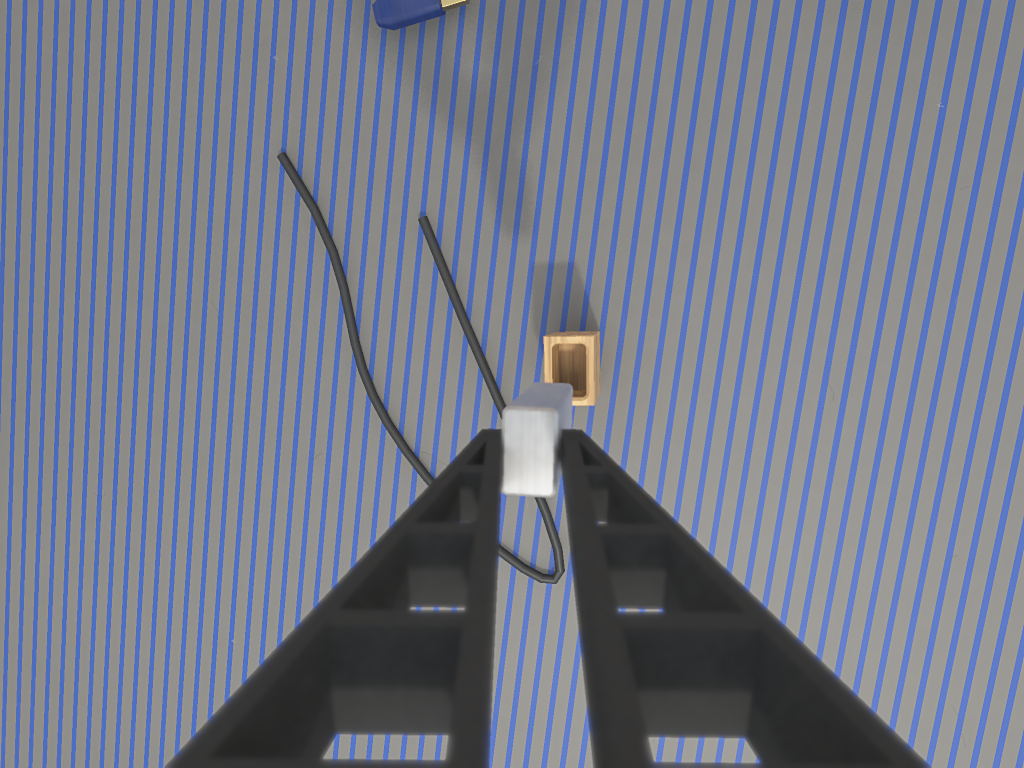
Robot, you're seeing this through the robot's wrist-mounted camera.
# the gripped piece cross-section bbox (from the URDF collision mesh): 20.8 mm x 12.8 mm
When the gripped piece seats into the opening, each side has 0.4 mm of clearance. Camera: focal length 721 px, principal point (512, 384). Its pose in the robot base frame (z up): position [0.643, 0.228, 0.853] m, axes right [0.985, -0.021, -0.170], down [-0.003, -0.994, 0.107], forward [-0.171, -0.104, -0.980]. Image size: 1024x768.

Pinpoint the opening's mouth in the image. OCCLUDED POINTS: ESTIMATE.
(568, 370)
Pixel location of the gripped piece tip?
(551, 416)
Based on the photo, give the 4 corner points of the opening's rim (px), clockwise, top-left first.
(551, 343), (585, 343), (586, 398), (552, 398)
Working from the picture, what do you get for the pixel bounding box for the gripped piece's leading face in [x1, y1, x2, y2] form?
[532, 384, 570, 447]
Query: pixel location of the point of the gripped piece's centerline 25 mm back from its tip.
(543, 428)
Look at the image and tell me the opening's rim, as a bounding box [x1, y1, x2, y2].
[551, 343, 586, 398]
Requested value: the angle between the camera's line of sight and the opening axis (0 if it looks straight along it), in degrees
7
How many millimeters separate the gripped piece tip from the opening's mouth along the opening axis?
Can't tell exactly from nearly end-on: probably 57 to 86 mm. A look from the side would settle it.
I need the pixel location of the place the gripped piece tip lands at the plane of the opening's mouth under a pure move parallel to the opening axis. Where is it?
(570, 391)
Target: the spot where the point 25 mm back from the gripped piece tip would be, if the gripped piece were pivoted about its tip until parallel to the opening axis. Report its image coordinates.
(540, 429)
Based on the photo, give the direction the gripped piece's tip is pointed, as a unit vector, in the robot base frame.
[-0.03, -0.01, -1.00]
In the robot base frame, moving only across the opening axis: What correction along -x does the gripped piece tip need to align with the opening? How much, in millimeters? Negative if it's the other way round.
+0.4
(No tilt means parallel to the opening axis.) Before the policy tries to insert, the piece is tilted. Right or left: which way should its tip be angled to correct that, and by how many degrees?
Right, 2 degrees
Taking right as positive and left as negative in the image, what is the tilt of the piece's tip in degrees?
-2°
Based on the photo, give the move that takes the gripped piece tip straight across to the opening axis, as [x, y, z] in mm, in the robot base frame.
[-0.4, 8.2, 0.0]
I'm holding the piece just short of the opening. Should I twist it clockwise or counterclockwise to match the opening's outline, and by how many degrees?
Counterclockwise, 3 degrees.
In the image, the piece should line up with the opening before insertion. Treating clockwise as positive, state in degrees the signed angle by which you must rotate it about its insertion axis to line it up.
-3°
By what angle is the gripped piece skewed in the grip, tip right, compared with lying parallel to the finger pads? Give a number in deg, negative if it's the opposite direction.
+8
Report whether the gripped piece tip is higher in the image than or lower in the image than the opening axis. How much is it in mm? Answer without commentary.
8.2 mm lower
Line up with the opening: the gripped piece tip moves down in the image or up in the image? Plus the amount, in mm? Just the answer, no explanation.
8.2 mm up
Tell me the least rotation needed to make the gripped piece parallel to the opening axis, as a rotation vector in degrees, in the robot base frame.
[1, -2, 0]
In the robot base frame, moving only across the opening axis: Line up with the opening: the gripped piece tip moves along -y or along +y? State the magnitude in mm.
8.2 mm +y
